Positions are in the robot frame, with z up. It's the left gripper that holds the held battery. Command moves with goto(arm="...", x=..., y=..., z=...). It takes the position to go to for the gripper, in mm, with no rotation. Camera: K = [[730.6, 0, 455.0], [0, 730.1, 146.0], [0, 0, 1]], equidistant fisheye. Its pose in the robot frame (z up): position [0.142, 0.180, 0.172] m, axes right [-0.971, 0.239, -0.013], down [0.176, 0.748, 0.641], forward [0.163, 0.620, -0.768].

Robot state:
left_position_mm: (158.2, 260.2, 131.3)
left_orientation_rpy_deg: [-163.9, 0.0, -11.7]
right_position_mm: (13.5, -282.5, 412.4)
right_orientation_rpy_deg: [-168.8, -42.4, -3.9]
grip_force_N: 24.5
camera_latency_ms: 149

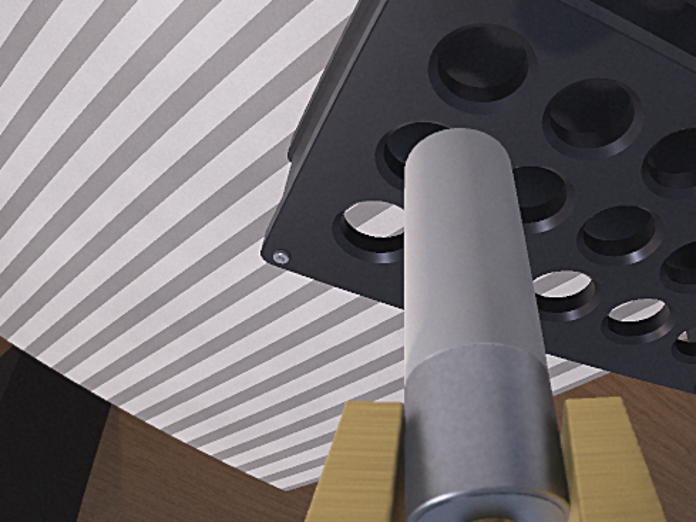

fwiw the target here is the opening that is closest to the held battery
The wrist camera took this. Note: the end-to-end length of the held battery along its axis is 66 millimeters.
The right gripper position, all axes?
(13.5, -282.5, 412.4)
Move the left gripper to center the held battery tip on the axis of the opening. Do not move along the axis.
goto(arm="left", x=153.5, y=261.2, z=131.3)
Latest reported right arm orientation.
[-168.8, -42.4, -3.9]
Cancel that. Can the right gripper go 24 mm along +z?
goto(arm="right", x=13.5, y=-282.5, z=436.4)
